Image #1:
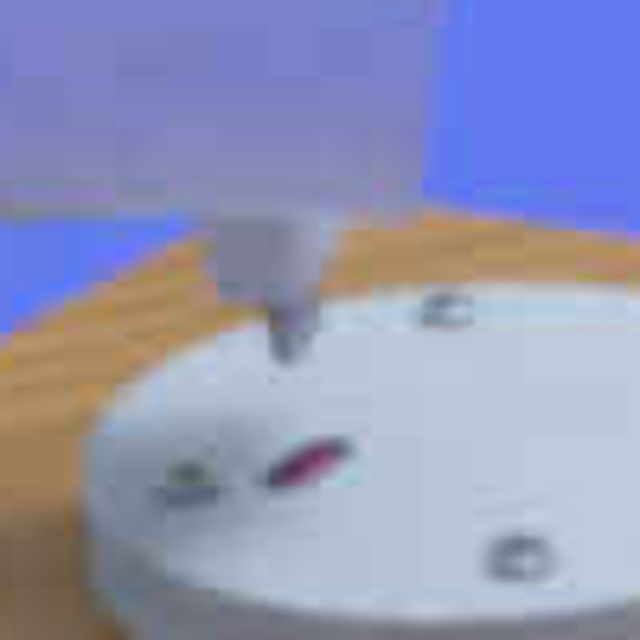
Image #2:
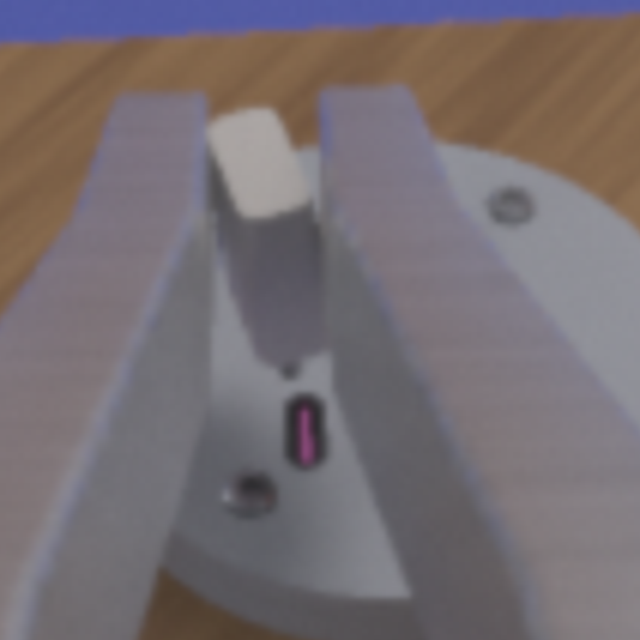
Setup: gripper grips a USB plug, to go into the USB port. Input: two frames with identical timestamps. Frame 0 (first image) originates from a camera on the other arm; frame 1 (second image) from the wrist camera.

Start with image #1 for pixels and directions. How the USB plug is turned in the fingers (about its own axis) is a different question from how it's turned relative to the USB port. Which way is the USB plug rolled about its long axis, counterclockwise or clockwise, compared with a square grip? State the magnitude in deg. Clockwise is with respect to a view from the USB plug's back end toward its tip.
counterclockwise, 16°

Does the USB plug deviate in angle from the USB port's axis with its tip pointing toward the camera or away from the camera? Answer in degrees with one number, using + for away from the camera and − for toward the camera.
3

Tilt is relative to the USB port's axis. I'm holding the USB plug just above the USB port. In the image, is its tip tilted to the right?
Yes

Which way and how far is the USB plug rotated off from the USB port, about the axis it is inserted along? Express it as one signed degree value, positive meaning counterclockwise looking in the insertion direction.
+16°

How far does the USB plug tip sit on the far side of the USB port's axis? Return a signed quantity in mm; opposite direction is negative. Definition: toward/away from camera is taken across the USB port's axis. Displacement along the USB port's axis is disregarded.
3.4

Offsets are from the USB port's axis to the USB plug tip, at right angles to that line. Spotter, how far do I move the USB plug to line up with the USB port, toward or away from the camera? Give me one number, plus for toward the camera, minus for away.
+3.4 mm
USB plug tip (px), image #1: (299, 342)
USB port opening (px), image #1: (307, 463)
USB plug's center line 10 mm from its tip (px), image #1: (277, 230)
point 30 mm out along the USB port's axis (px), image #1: (278, 108)
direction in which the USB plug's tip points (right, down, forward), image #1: [0.14, 0.88, 0.46]
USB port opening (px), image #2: (305, 430)
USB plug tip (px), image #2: (282, 349)
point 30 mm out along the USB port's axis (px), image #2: (295, 218)
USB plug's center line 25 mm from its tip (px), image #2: (261, 187)
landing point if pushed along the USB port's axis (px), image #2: (286, 410)
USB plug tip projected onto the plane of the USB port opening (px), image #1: (307, 445)
